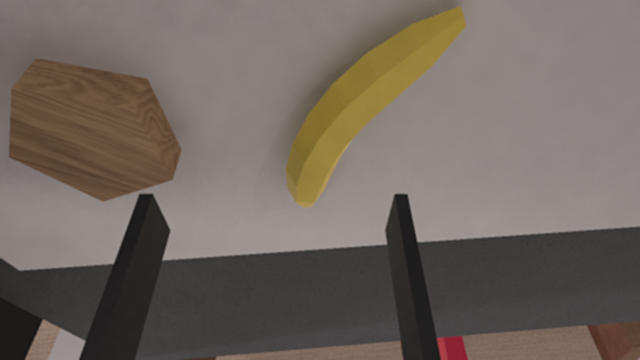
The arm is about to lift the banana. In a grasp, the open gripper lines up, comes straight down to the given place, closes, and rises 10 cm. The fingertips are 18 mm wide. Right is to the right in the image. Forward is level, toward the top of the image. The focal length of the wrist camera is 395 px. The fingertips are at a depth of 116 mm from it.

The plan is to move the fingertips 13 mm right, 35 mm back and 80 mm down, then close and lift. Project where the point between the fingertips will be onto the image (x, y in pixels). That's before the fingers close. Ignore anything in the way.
(319, 120)

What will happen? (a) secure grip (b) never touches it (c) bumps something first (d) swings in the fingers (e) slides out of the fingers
a

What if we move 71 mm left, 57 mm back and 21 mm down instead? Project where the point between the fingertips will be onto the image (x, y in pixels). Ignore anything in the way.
(128, 252)

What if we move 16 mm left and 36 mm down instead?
(237, 128)

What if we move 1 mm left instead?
(273, 211)

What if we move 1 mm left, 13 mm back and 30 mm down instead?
(281, 166)
